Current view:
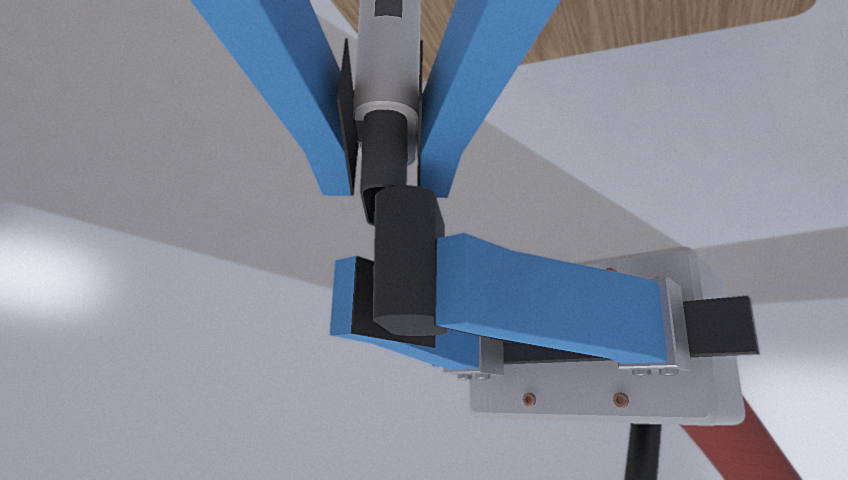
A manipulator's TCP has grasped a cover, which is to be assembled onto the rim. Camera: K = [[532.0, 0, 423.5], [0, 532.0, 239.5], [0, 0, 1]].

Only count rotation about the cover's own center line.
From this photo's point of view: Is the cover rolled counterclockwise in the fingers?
No
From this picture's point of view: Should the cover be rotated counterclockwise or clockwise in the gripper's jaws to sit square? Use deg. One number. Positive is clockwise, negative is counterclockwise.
-30
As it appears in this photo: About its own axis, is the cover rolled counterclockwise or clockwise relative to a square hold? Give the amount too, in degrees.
30 degrees clockwise
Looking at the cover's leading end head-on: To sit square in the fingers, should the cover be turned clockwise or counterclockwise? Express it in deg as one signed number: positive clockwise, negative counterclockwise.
30
